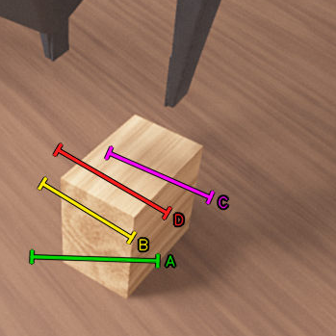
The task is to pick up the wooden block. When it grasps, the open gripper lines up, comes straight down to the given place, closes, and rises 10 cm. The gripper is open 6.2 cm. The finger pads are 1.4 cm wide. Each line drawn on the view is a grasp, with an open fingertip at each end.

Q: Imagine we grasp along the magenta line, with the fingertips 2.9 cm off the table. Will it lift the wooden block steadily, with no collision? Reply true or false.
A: true
